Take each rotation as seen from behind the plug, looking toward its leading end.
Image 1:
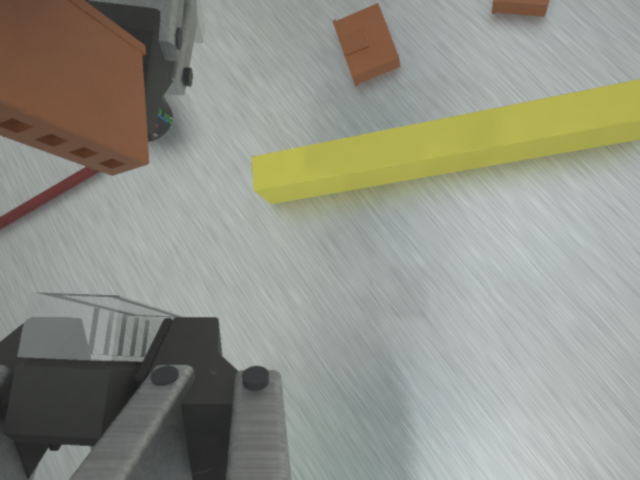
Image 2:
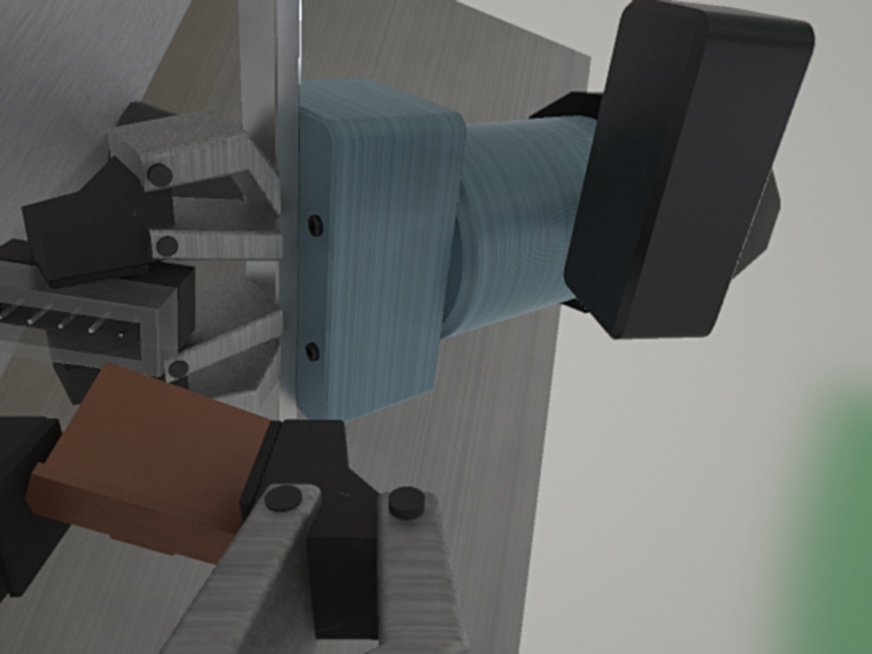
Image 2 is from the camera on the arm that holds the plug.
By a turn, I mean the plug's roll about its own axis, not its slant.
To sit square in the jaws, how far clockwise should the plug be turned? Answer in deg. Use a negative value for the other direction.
-27.4
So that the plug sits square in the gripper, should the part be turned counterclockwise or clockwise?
counterclockwise
